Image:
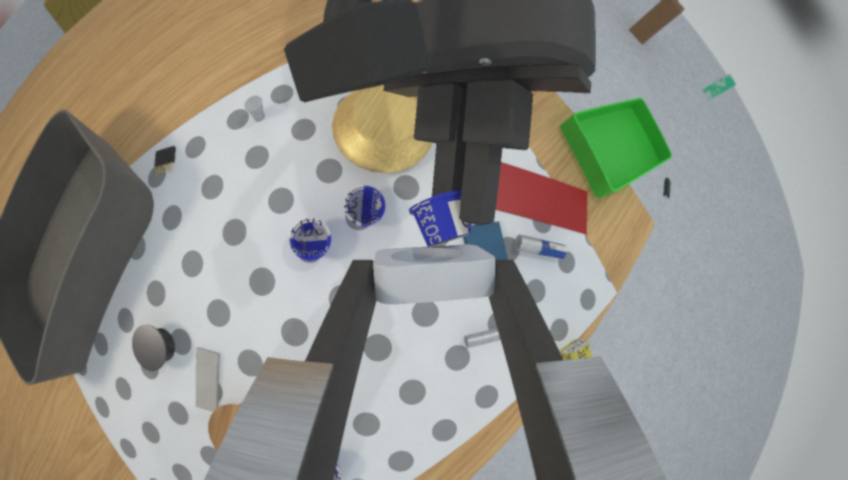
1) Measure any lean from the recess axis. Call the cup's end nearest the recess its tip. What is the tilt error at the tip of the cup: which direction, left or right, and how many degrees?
Right, 16°
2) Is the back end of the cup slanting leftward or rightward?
It slants leftward.
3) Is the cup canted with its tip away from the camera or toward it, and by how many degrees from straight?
Tip toward the camera, 13°
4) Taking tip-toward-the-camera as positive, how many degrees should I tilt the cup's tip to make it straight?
-13 degrees
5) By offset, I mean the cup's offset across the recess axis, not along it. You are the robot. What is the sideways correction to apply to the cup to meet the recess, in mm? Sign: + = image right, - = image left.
-11.4 mm
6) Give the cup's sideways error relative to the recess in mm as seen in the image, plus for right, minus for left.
+11.4 mm
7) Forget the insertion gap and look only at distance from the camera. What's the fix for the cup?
Move it toward the camera.
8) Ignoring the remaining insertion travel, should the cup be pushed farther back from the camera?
No.
